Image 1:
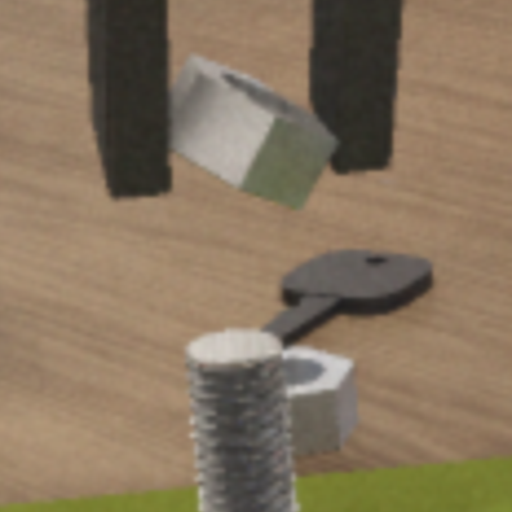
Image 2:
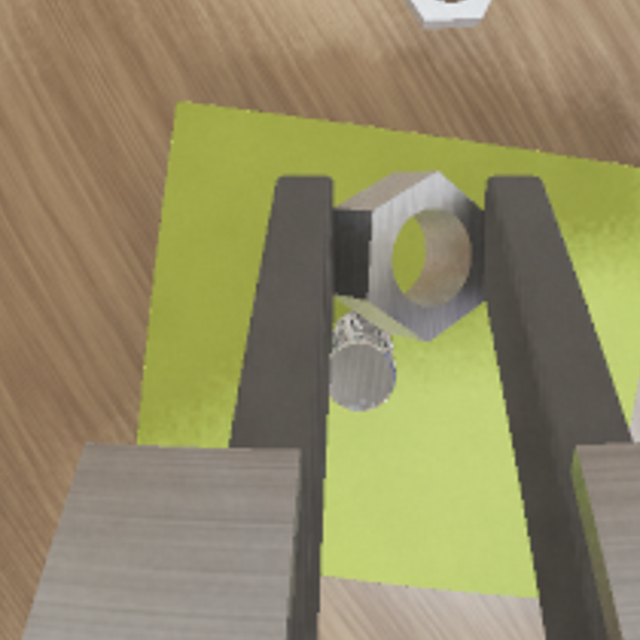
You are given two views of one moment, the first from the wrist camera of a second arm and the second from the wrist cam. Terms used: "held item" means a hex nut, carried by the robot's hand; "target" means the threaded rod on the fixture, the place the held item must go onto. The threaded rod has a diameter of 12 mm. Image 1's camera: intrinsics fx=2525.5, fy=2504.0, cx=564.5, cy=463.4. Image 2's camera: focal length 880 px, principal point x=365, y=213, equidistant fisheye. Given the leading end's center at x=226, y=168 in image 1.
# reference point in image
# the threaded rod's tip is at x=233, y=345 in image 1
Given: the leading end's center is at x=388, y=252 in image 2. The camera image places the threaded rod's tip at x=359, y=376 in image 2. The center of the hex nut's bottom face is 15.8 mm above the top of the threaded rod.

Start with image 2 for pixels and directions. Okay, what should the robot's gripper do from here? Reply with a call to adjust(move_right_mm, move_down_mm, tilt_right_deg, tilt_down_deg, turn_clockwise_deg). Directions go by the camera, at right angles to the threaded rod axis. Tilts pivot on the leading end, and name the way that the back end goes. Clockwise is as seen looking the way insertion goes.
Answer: adjust(-4.3, 21.1, -33, 0, 0)
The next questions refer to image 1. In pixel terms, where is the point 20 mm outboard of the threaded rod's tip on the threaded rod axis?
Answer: x=217, y=186
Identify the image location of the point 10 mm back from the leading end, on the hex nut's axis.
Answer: x=263, y=98
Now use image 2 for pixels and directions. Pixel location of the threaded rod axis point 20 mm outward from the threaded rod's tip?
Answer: x=357, y=408
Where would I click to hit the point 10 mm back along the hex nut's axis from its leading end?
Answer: x=432, y=257
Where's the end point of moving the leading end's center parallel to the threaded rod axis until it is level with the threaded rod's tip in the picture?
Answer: x=386, y=244
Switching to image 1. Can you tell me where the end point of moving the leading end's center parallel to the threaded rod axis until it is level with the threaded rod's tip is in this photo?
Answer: x=237, y=287
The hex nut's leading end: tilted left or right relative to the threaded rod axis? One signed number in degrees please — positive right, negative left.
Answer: -32
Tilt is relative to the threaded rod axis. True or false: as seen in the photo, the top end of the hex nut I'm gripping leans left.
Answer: False
